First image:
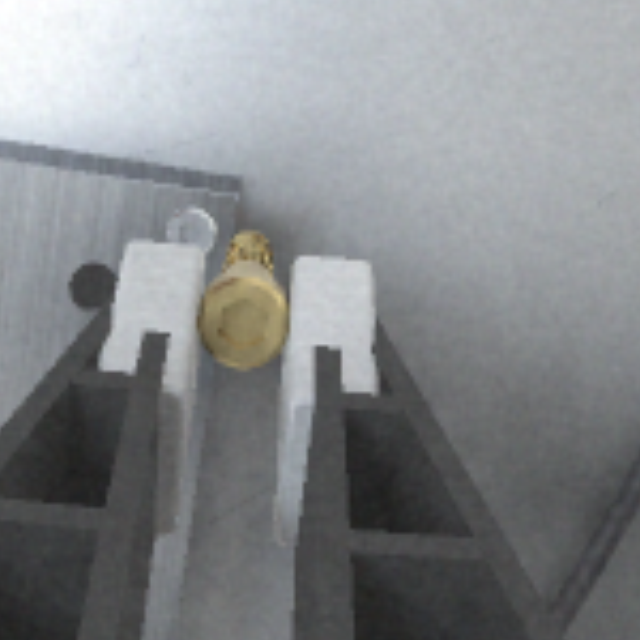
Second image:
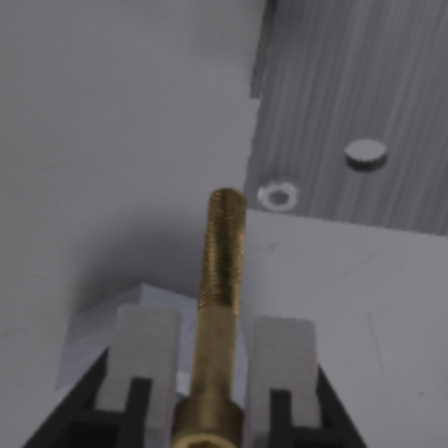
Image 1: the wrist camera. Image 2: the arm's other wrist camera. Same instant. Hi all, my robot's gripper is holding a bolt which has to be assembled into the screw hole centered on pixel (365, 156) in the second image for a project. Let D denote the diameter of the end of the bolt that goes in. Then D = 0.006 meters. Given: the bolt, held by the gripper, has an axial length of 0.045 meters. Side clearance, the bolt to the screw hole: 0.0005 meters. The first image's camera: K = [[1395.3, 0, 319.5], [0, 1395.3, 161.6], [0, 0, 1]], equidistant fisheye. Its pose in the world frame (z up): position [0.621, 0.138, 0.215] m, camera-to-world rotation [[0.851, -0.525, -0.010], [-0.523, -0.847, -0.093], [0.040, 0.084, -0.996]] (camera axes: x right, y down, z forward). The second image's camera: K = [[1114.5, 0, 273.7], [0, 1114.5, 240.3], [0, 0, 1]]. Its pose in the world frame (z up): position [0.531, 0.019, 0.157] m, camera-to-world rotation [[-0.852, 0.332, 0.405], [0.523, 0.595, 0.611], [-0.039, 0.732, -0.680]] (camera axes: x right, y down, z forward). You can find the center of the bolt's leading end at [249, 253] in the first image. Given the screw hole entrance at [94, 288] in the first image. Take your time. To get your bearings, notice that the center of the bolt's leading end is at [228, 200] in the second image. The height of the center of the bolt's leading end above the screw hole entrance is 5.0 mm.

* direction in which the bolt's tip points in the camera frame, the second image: [0.03, -0.73, 0.68]
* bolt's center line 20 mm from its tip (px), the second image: [219, 299]
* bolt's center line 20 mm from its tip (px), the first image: [247, 279]
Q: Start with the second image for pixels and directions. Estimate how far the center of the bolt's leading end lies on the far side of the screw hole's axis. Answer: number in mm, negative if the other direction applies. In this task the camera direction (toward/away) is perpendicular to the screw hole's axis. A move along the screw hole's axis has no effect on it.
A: 5.7
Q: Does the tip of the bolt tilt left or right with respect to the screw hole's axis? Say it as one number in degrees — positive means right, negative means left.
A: 0
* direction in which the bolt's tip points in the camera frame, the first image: [-0.04, -0.09, 1.00]
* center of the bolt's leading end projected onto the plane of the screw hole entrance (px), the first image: [249, 247]
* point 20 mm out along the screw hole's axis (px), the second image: [368, 252]
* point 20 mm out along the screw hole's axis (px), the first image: [74, 316]
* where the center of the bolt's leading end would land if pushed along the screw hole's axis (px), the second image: [230, 177]
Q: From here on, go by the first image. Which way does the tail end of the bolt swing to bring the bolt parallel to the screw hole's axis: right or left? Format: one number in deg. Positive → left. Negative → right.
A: 0
